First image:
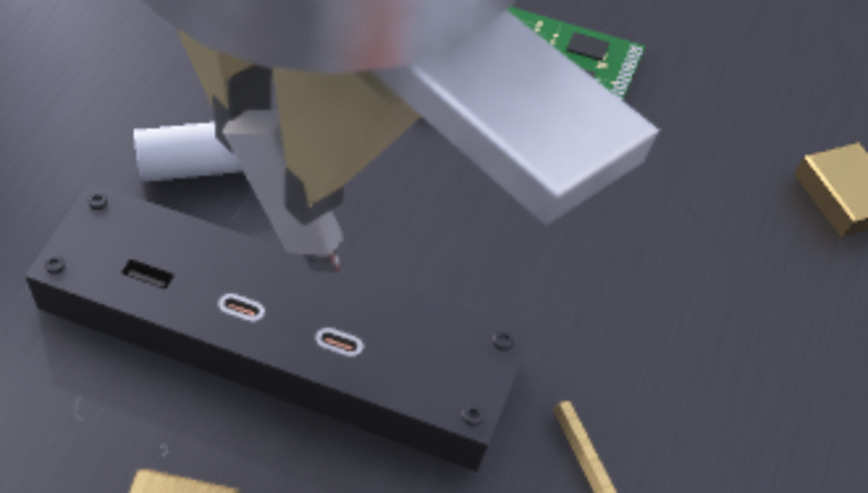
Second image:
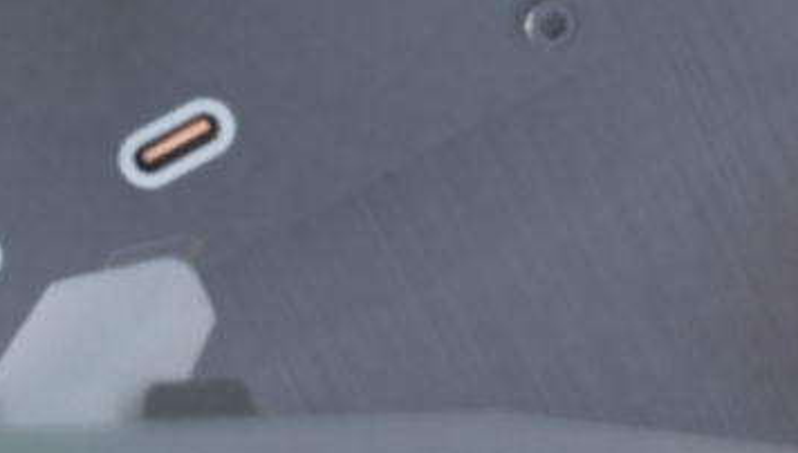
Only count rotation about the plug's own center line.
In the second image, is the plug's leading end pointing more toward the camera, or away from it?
away

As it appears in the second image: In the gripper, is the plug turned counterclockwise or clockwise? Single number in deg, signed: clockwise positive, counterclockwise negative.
-26

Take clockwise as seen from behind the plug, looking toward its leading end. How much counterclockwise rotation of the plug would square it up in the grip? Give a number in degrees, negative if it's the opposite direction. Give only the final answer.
-26
